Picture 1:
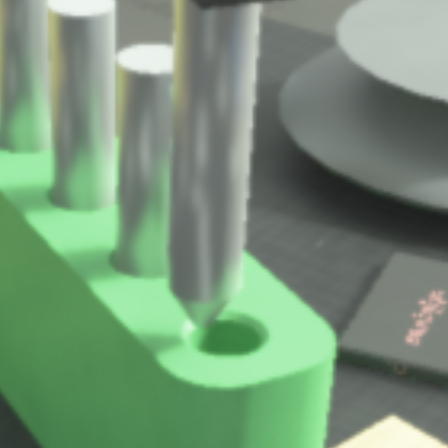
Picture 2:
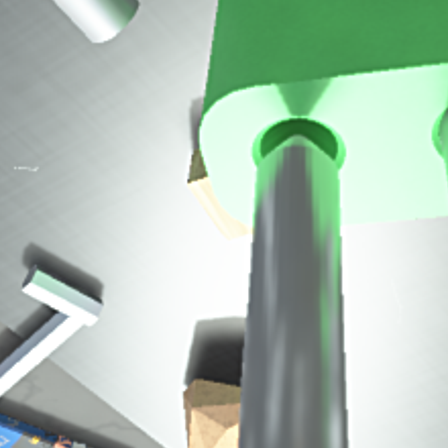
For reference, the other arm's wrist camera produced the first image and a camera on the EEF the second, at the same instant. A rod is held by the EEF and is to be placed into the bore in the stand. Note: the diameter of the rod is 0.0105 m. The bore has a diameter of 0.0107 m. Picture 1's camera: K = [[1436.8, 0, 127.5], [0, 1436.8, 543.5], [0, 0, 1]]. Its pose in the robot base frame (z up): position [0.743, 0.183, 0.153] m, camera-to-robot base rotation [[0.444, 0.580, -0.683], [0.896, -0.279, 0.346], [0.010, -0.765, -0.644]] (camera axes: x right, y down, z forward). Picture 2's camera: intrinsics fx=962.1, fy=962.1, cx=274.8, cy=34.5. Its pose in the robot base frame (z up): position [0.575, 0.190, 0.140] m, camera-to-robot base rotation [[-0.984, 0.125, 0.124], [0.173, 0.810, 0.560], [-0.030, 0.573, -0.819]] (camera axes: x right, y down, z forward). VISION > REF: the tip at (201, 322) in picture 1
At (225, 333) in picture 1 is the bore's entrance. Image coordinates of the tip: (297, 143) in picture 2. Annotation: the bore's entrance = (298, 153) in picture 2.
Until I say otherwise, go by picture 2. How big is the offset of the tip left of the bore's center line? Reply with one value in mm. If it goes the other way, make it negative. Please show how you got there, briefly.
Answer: Tip at (297, 143), bore at (298, 153)
Gap along the axis ≈ 2.4 mm
Pushed straight in, it lands at (298, 131)
Its miss has a component of 0.9 px left
Scale that way ≈ 7.52 px/mm
Offset = 0.9 / 7.52 = 0.1 mm
So: 0.1

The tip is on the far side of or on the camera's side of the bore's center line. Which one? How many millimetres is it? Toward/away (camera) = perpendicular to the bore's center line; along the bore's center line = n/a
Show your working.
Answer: Picture 2: tip at (297, 143), bore at (298, 153)
Picture 1: tip at (201, 322), bore at (225, 333)
Let g be the gap along the axis, d the offset away from picture 2's camera, and s the offset to the right in picture 2
s ≈ -0.1 mm
In picture 2 it looks -1.2 mm out along the axis: 0.67 g + 0.74 d = -1.2
In picture 1 it looks -3.5 mm across the axis (right is positive): 0.93 d - 0.36 s = -3.5
Solving: g = 2.4 mm, d = -3.8 mm
So: 3.8 mm to the camera's side

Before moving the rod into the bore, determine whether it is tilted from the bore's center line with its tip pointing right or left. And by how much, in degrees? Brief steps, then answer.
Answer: Tip at (297, 143)
30 mm back along its center line: (294, 335)
If it were straight, that would be at (294, 335)
The difference has a component of 0.0 px left
At about 9.58 px/mm, that's 0.0 / 9.58 = 0.0 mm
Its rear end leans asin(0.0 / 30) = 0° that way
So: 0°
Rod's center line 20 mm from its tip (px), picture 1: (208, 193)
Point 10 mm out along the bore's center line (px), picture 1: (229, 271)
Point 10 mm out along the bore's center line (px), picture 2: (297, 206)
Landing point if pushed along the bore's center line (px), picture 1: (200, 337)
